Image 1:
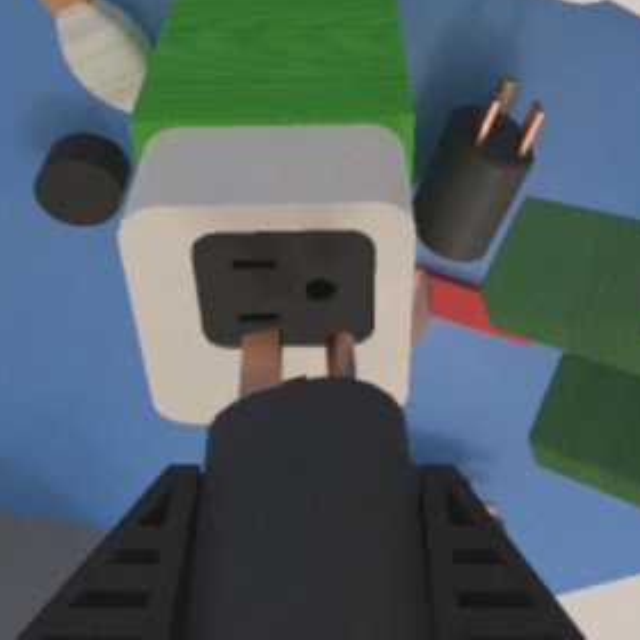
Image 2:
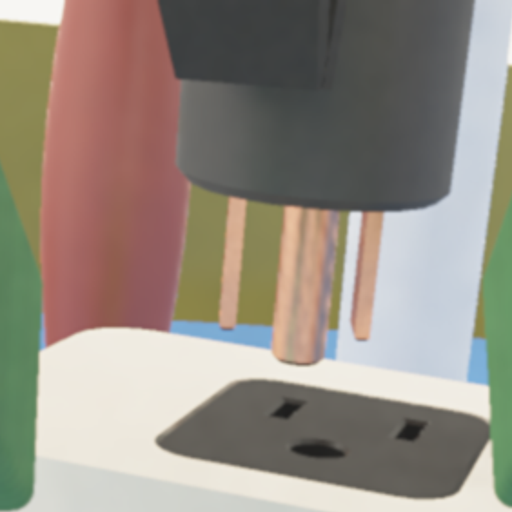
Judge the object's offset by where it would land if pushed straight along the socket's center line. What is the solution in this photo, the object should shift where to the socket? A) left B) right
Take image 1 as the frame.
A
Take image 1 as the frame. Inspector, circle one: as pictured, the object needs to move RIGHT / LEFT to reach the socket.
Left
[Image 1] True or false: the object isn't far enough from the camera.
False
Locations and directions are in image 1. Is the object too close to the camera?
No.
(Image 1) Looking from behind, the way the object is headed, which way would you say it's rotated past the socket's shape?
Counterclockwise.
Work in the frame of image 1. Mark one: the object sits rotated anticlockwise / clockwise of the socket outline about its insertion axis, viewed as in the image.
anticlockwise
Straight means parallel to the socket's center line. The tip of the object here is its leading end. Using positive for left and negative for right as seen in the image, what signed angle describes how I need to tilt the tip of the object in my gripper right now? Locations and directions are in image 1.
-1.8°
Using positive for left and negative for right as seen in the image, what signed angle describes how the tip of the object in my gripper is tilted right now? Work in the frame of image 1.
1.8°
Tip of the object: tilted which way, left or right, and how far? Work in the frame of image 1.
1.8° to the left
